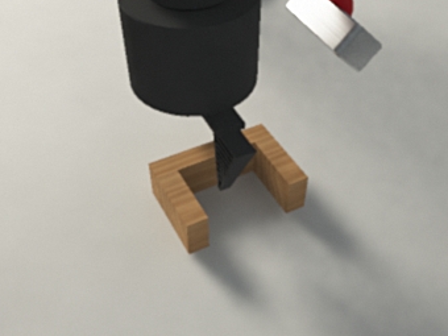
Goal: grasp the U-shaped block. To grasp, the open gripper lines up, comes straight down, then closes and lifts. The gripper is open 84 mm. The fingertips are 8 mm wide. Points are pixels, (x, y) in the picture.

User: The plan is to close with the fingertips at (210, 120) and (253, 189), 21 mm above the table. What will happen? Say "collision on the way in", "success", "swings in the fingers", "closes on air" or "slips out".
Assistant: success
